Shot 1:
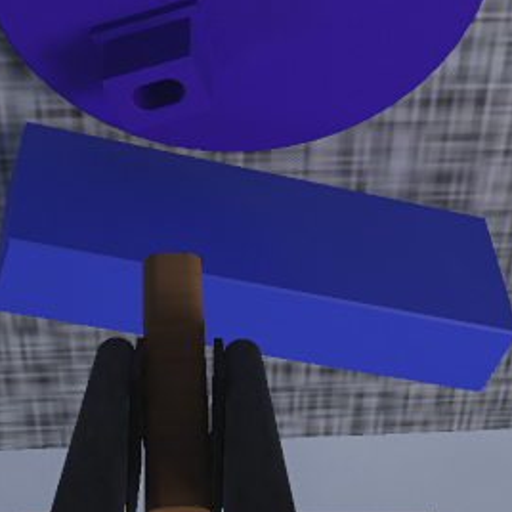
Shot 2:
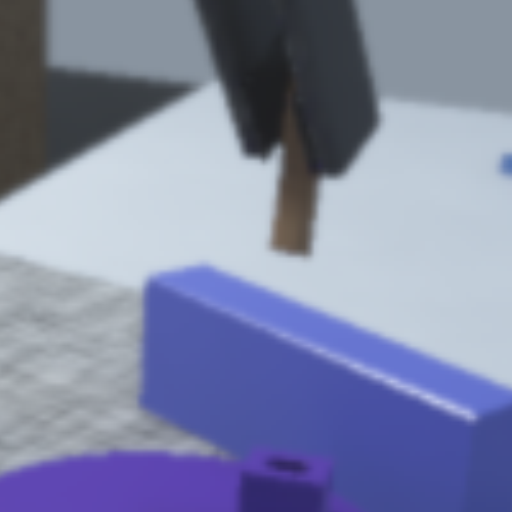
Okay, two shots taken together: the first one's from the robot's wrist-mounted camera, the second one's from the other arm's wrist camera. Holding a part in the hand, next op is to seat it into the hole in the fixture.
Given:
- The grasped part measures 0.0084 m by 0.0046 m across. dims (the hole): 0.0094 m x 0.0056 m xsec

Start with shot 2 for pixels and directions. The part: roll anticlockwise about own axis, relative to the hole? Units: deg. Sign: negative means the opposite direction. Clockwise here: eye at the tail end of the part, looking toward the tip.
-20.7
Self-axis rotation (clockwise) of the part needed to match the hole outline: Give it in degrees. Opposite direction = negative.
-20.7
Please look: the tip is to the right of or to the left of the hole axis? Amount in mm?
left, 3.0 mm
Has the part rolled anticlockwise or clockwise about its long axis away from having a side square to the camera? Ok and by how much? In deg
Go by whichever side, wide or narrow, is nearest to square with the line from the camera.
Unclear from this view: probably between 59.0 degrees clockwise and 7.0 degrees clockwise. I'd look again from closer, or from another side.
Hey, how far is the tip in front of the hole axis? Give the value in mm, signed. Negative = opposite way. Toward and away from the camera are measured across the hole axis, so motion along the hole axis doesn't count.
0.3
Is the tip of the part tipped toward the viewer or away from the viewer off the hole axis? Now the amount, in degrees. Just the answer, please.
toward, 7.7 degrees
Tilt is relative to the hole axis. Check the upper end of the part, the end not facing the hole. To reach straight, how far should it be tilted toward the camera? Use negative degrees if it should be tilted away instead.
7.7°
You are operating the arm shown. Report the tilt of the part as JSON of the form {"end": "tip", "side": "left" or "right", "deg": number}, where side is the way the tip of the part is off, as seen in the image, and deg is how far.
{"end": "tip", "side": "left", "deg": 2.5}
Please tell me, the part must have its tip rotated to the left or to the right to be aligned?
To the right.
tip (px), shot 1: (171, 261)
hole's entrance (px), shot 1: (158, 95)
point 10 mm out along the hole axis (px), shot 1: (157, 131)
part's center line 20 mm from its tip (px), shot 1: (175, 382)
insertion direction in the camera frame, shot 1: [-0.08, -0.59, 0.81]
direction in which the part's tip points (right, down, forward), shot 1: [-0.10, -0.69, 0.71]
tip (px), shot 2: (289, 253)
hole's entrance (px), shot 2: (288, 465)
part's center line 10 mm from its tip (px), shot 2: (296, 198)
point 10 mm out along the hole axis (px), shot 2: (292, 417)
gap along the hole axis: 42.5 mm
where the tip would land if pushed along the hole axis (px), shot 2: (272, 464)
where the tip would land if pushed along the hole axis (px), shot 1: (172, 87)
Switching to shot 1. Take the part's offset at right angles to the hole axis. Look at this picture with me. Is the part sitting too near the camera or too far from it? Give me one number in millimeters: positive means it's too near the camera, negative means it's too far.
+1.7 mm
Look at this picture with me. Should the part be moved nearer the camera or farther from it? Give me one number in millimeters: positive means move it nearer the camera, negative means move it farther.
-1.7 mm
